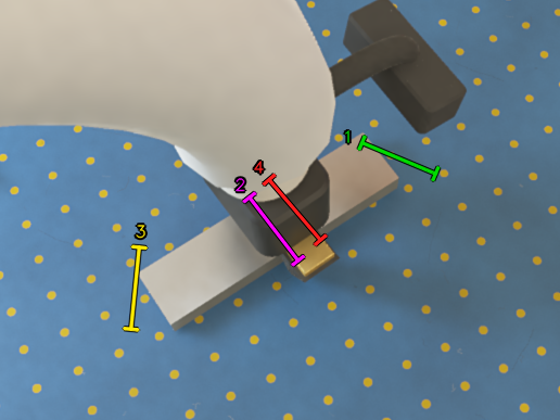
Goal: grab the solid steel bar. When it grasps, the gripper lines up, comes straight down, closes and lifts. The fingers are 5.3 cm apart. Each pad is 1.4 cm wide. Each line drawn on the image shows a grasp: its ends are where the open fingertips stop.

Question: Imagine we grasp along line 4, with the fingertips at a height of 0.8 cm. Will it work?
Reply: Yes.
